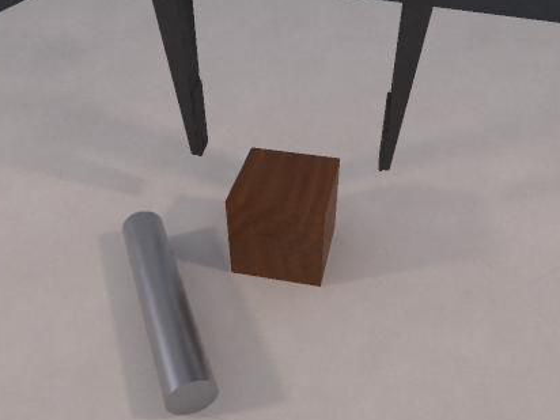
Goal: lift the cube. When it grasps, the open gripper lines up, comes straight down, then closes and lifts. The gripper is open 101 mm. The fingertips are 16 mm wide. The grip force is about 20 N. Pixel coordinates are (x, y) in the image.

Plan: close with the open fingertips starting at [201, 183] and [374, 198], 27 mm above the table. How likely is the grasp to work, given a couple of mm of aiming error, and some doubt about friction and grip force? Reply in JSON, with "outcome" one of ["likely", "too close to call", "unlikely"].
{"outcome": "likely"}
